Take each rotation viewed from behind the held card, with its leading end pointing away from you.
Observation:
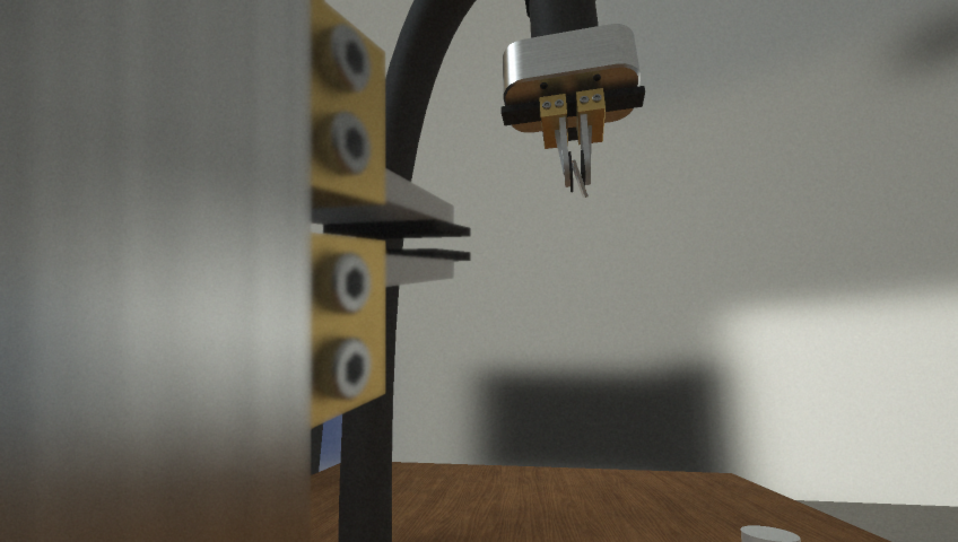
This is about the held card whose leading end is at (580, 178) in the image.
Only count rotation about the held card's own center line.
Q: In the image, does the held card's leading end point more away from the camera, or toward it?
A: toward
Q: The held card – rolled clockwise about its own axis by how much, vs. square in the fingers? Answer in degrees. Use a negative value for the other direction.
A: +15
